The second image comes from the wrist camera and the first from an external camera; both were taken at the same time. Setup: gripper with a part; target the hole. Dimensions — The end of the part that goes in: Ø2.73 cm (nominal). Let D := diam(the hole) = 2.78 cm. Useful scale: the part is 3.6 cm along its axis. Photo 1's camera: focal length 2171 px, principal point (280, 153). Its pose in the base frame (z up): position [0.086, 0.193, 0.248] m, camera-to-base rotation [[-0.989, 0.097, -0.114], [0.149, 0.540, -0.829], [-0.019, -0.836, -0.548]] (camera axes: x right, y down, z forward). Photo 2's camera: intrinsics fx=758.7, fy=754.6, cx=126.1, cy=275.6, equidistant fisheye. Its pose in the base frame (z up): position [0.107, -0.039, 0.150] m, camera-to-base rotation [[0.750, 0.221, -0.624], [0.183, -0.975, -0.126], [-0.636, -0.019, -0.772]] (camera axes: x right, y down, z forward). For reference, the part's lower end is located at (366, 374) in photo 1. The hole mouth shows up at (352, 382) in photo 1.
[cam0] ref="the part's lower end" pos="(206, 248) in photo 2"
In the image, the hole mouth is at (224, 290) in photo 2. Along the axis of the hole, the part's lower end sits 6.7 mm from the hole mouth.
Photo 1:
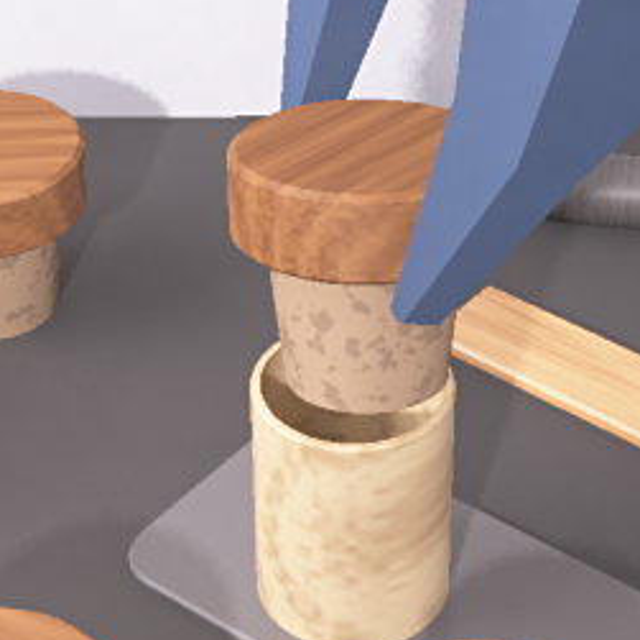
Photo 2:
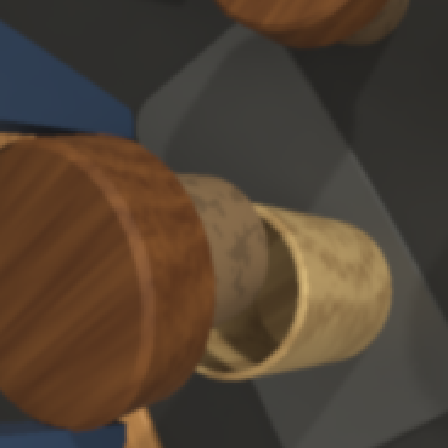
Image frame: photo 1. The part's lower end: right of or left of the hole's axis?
right
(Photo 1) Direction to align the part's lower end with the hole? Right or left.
left
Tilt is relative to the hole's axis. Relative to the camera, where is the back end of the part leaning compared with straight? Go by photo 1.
Away from the camera
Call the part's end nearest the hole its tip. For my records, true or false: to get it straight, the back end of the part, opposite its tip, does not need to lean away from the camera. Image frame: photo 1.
True
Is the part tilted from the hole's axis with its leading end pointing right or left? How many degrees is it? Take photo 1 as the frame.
1° right
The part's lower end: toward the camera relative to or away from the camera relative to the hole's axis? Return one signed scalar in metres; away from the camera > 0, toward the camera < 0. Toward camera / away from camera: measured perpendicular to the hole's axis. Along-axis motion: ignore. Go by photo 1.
-0.0064
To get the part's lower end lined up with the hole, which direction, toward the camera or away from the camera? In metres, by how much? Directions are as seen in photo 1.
0.0064 m away
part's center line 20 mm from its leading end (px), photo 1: (365, 247)
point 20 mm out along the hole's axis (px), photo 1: (352, 273)
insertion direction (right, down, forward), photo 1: [0.02, 0.84, 0.55]
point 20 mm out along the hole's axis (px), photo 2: (151, 289)
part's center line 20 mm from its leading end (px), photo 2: (120, 269)
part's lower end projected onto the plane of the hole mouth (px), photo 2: (228, 250)
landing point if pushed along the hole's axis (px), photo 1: (366, 410)
